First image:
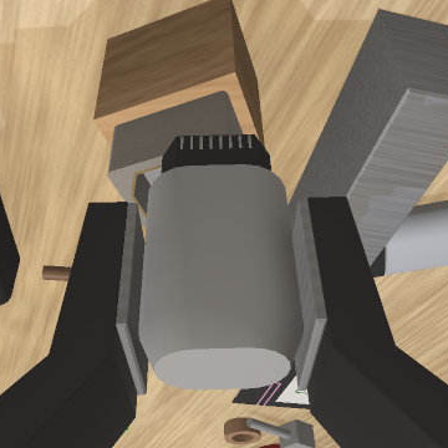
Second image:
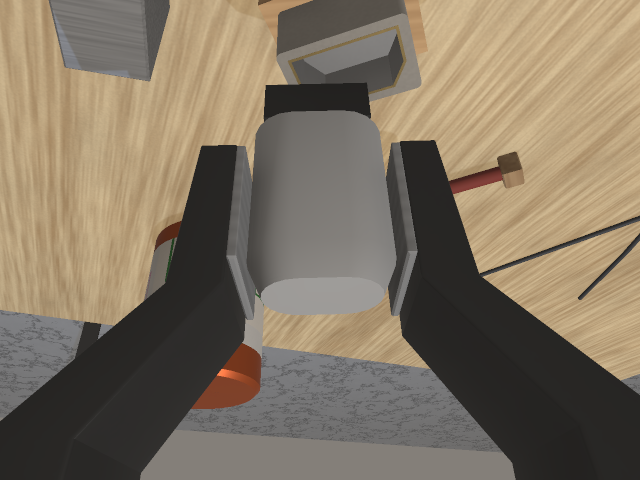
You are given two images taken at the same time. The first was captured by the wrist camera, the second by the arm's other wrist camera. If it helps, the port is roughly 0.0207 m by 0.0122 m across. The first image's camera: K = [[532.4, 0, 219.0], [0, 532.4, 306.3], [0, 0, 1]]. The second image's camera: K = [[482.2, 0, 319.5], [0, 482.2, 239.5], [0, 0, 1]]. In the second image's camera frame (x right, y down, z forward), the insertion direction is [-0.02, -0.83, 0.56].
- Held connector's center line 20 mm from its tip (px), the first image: (218, 238)
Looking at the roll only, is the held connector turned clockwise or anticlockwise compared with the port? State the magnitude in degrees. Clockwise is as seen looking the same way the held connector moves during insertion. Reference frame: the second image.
19° clockwise
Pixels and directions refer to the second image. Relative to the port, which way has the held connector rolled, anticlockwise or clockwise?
Clockwise
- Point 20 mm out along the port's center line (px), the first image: (180, 262)
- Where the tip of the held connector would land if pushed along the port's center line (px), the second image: (316, 102)
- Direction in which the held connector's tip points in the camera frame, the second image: [-0.02, -0.83, 0.56]
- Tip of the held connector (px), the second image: (316, 106)
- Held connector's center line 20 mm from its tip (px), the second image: (318, 177)
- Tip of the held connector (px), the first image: (216, 160)
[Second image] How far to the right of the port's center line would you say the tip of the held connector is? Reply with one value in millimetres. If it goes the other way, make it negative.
-7
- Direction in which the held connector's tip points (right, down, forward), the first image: [-0.02, -0.83, 0.56]
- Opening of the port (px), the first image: (182, 186)
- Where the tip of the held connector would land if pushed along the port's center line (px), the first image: (215, 156)
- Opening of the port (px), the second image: (351, 71)
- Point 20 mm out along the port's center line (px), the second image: (357, 143)
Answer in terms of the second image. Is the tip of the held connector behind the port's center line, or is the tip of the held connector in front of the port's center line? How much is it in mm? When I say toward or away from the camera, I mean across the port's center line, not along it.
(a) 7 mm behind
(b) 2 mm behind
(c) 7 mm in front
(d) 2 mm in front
a
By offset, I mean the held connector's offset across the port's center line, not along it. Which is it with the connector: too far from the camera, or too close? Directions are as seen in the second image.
Too far from the camera, 7 mm.
